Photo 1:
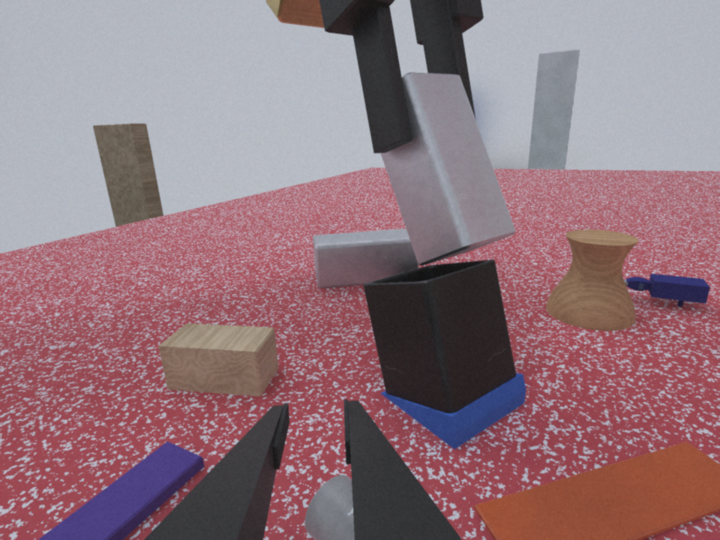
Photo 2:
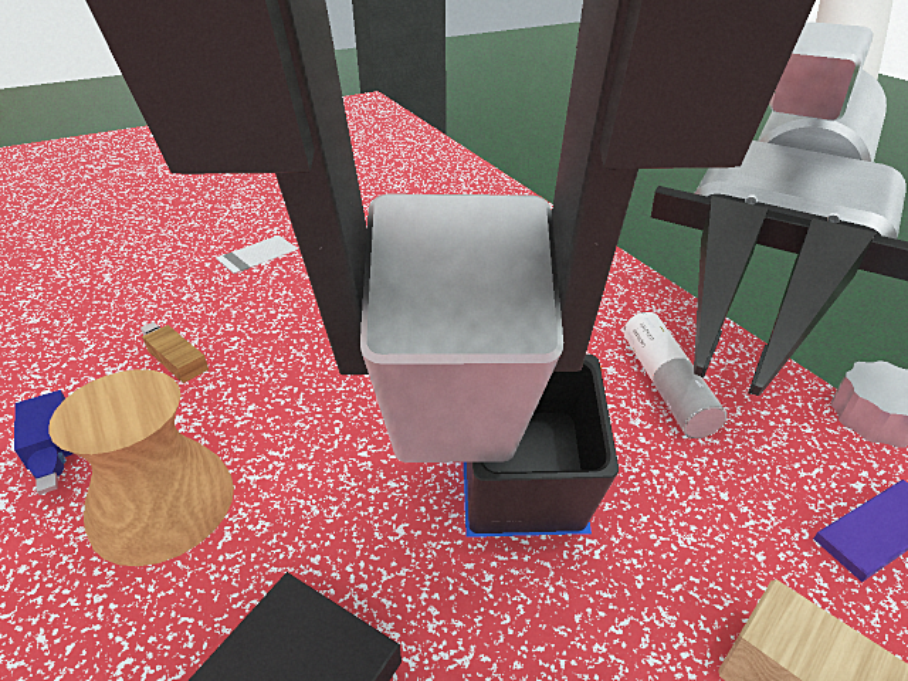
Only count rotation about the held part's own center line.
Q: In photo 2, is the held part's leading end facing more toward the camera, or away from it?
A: Away

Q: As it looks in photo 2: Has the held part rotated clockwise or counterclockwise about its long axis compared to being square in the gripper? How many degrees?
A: 0.1 deg clockwise

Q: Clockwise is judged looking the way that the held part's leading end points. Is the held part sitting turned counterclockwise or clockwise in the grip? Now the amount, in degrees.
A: 0.1 deg clockwise
